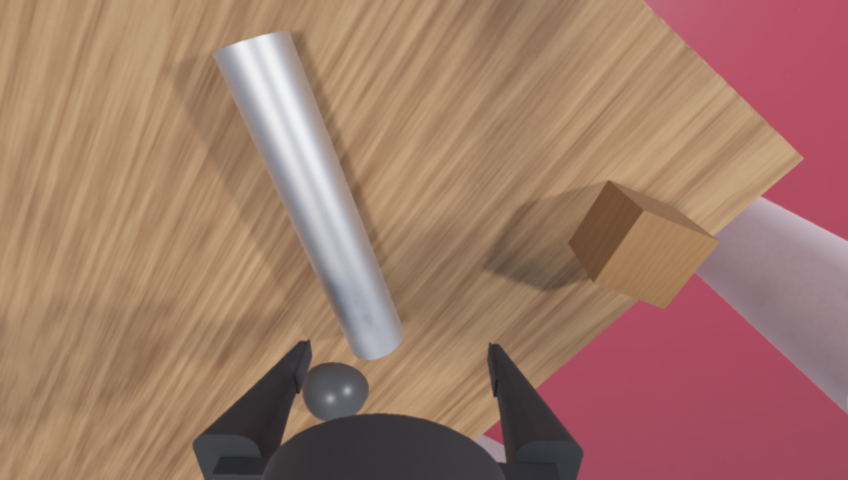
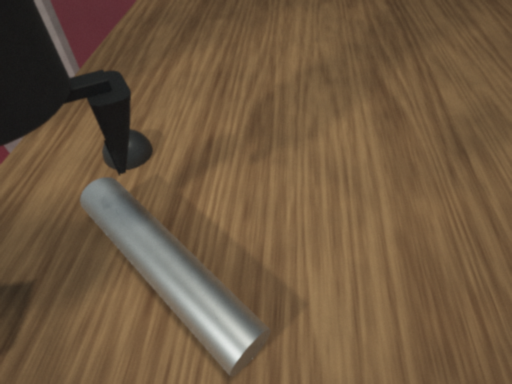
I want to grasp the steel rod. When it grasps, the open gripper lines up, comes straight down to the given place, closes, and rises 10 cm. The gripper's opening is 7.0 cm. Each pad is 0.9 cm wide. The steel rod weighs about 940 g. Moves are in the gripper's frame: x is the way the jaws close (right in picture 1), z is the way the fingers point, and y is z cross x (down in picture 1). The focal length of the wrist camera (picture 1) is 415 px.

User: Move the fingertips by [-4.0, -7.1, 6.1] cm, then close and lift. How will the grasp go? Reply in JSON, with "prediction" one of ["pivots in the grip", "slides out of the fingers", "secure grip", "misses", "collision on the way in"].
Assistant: {"prediction": "pivots in the grip"}

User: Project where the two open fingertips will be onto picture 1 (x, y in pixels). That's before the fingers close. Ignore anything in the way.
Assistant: [241, 132] and [396, 134]

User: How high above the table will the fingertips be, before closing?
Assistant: 1.1 cm

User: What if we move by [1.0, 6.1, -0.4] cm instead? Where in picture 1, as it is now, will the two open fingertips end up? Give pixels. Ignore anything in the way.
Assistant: [347, 456] and [500, 459]
